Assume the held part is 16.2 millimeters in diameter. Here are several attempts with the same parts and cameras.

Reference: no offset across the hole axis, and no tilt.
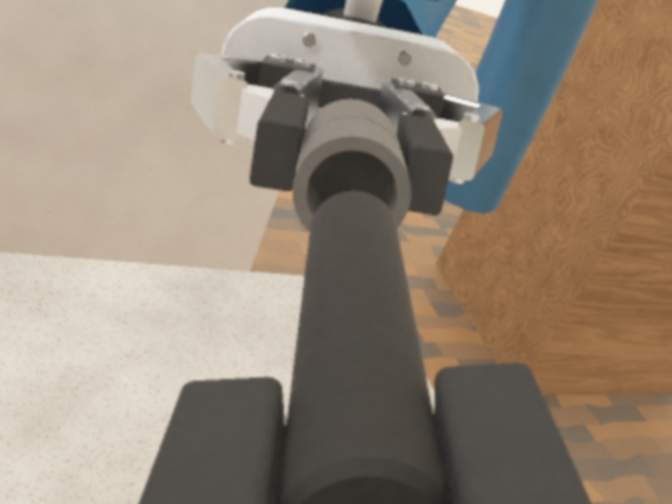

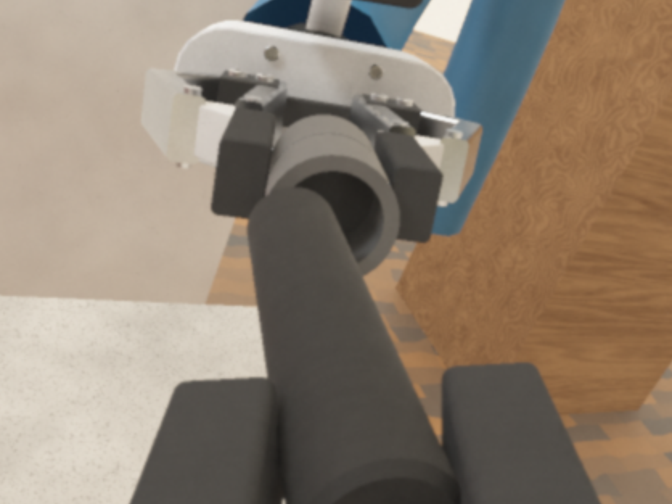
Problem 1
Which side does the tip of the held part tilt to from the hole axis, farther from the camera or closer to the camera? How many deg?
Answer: Closer, 3.4°
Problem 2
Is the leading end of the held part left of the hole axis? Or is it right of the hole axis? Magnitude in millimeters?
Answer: Left, 7.6 mm
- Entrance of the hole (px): (332, 221)
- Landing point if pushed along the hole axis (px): (291, 224)
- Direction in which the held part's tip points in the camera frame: [-0.25, -0.32, 0.92]

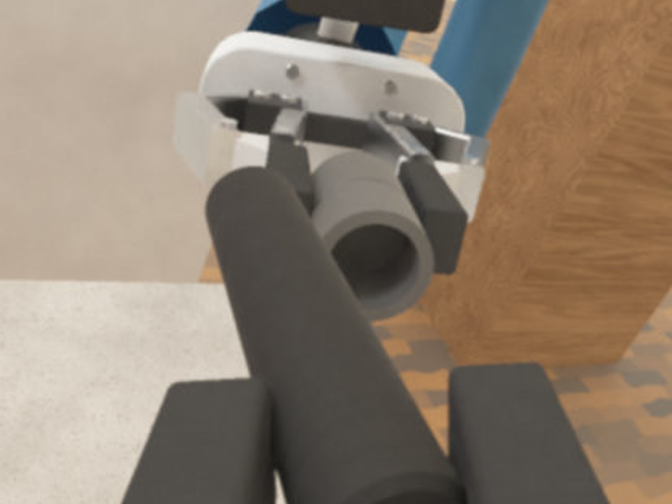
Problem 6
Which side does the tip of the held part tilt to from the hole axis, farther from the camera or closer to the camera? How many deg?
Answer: Closer, 5.3°
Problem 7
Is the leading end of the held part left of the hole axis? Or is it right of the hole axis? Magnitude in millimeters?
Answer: Left, 21.6 mm
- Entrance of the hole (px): (373, 267)
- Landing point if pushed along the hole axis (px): (252, 184)
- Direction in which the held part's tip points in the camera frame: [-0.35, -0.39, 0.85]

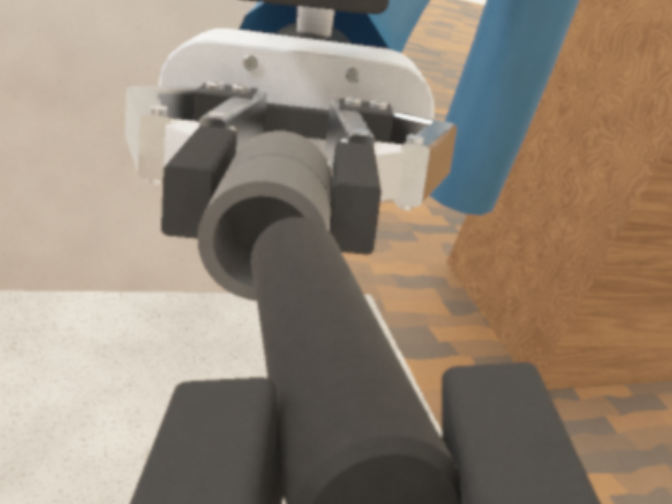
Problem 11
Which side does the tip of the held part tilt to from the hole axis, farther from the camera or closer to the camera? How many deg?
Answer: Farther, 6.9°
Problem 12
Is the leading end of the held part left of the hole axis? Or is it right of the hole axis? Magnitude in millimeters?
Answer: Right, 6.4 mm
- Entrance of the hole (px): (263, 243)
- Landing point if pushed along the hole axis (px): (297, 240)
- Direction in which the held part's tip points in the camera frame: [-0.24, -0.22, 0.95]

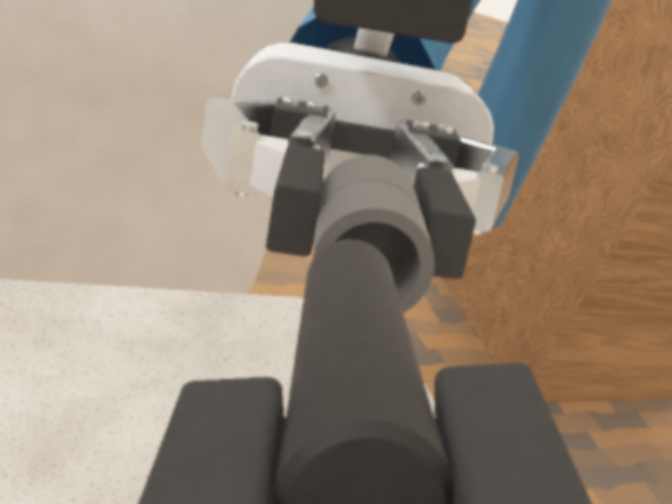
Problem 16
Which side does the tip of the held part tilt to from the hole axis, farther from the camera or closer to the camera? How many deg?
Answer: Farther, 9.4°
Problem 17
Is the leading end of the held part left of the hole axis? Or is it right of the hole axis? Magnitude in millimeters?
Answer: Left, 5.0 mm
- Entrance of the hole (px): (373, 266)
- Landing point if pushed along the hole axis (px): (348, 253)
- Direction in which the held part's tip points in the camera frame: [-0.09, -0.14, 0.99]

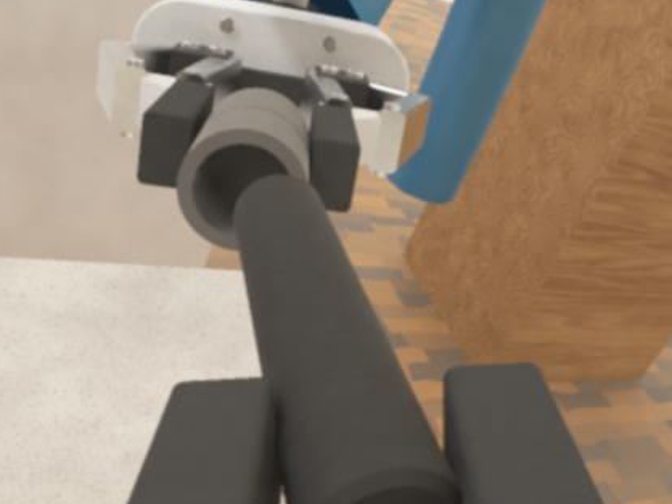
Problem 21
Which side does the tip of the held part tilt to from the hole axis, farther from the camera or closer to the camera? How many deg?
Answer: Closer, 0.9°
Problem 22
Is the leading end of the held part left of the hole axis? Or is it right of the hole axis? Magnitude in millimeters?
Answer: Right, 7.2 mm
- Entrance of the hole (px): (243, 191)
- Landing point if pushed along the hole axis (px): (280, 191)
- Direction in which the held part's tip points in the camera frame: [-0.28, -0.36, 0.89]

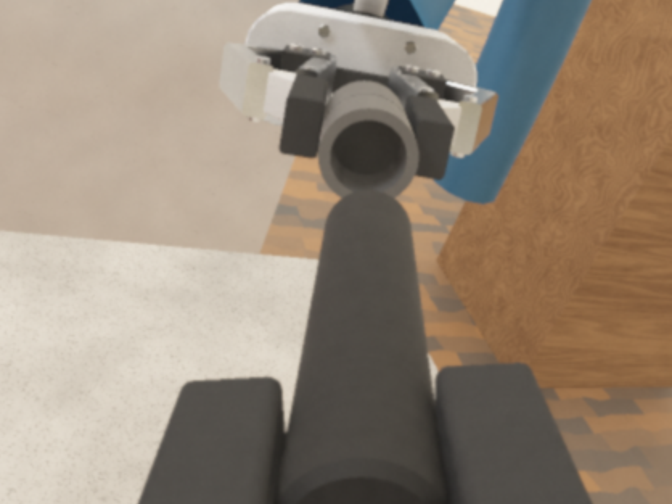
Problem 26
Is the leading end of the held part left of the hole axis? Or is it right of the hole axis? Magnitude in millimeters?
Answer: Left, 1.8 mm
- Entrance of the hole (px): (368, 157)
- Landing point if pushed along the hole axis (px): (361, 158)
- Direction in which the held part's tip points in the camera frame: [-0.04, -0.31, 0.95]

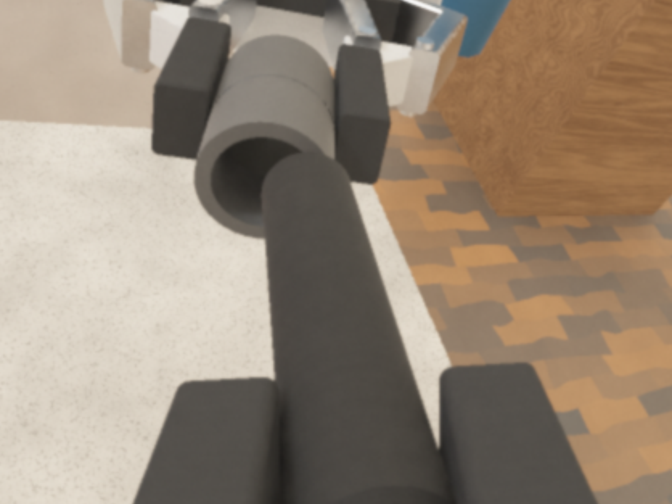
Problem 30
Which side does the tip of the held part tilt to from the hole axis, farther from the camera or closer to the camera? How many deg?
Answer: Farther, 8.0°
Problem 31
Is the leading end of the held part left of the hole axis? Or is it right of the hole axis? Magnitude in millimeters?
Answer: Right, 7.7 mm
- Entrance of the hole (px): (264, 183)
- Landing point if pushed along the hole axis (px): (307, 181)
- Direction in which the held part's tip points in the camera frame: [-0.20, -0.43, 0.88]
